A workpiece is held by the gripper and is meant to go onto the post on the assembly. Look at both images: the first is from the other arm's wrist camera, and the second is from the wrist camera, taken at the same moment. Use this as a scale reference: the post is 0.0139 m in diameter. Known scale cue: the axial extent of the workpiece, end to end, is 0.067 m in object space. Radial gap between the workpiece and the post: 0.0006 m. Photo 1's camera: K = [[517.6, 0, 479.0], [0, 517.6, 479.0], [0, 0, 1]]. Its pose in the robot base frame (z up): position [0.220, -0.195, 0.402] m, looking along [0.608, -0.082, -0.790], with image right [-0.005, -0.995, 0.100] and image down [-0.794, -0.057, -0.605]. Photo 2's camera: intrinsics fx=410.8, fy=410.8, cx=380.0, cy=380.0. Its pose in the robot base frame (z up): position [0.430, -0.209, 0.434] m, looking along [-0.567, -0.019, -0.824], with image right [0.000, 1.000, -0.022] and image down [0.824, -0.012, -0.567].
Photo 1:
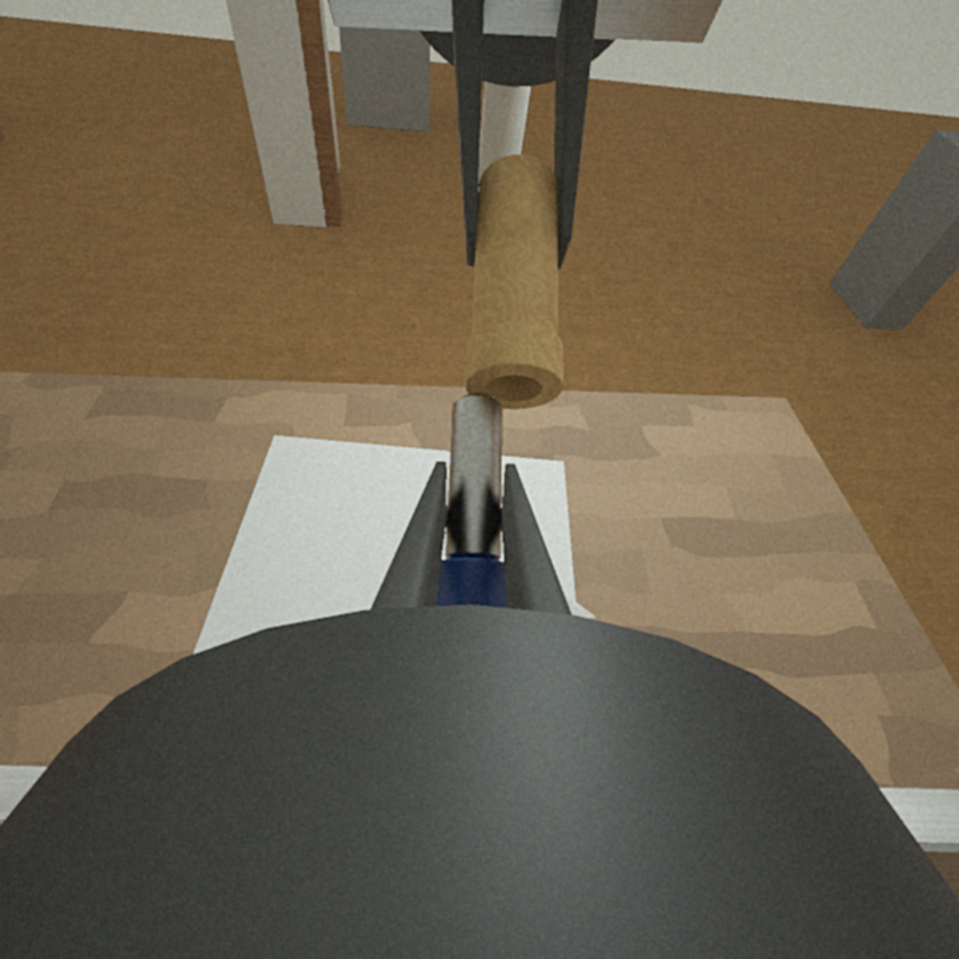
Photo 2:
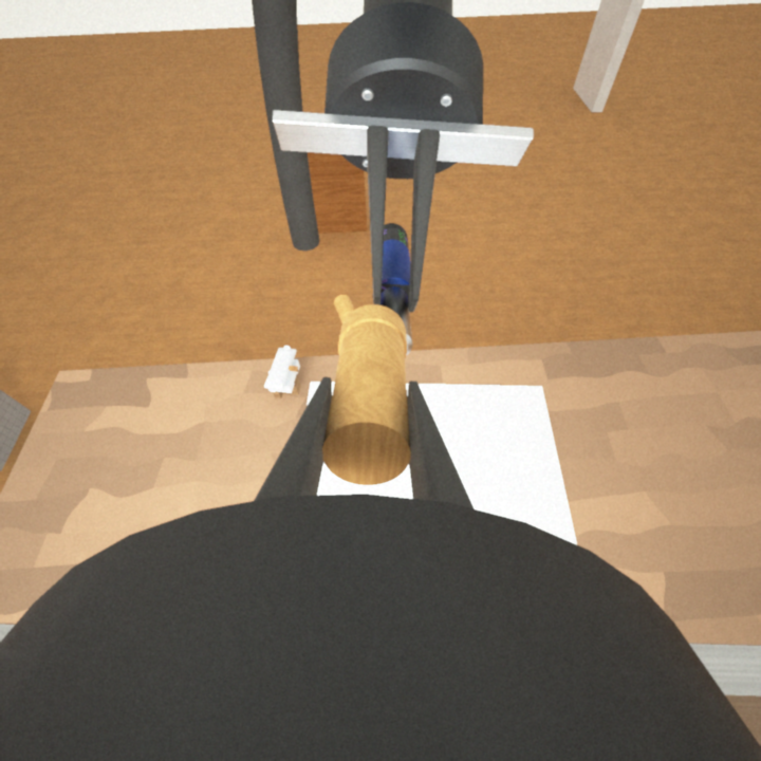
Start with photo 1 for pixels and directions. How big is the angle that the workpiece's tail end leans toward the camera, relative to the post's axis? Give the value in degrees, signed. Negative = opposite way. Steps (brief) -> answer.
Leading end at (513, 389)
50 mm back along its center line: (516, 234)
If it were straight, that would be at (514, 240)
The difference has a component of 6.2 px toward the camera
At about 2.65 px/mm, that's 6.2 / 2.65 = 2.3 mm
Its tail end leans asin(2.3 / 50) = 3° that way, so its leading end points away from the camera
Final answer: 3
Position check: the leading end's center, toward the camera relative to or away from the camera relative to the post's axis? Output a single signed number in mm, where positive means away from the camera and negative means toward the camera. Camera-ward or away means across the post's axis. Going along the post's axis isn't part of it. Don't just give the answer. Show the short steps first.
Photo 1: leading end at (513, 389), post at (477, 402)
Photo 2: leading end at (373, 334), post at (395, 347)
Let g be the gap along the axis, d the offset away from photo 1's camera, and s the offset to the right in photo 1
s ≈ 9.7 mm
In photo 1 it looks 3.7 mm out along the axis: 0.88 g - 0.47 d + 0.02 s = 3.7
In photo 2 it looks -5.8 mm out along the axis: 0.55 g + 0.83 d - 0.13 s = -5.8
Solving: g = 0.8 mm, d = -6.0 mm
Final answer: -6.0
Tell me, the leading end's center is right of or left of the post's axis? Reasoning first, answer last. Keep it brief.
Leading end at (513, 389), post at (477, 402)
Gap along the axis ≈ 0.8 mm
Pushed straight on, it lands at (513, 391)
Its miss has a component of 35.9 px right
Scale that way ≈ 3.72 px/mm
Offset = 35.9 / 3.72 = 9.7 mm
Final answer: Right
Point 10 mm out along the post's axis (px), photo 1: (478, 370)
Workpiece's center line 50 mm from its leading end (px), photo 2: (368, 415)
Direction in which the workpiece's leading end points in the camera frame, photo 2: [0.01, -0.57, 0.82]
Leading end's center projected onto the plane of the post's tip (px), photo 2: (373, 333)
